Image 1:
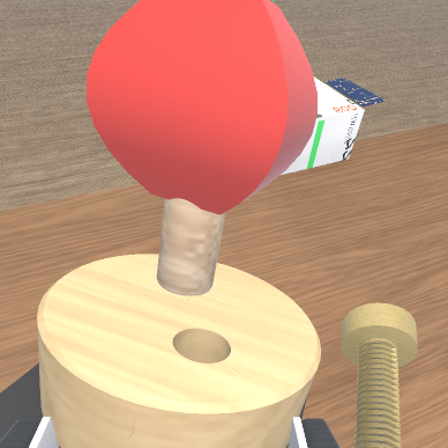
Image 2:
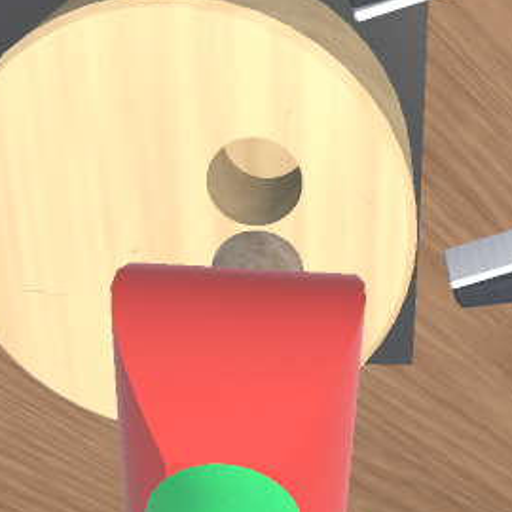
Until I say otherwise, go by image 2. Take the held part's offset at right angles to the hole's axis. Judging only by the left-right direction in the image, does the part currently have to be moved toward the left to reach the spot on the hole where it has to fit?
Yes
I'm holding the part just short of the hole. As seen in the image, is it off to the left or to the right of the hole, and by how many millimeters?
To the right, 4.0 mm
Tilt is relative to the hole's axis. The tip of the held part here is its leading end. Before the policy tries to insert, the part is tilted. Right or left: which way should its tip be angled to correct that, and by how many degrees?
Right, 2 degrees
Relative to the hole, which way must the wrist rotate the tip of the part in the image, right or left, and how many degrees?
Right, 2 degrees
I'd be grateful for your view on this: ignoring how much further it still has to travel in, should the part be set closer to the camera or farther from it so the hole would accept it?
closer
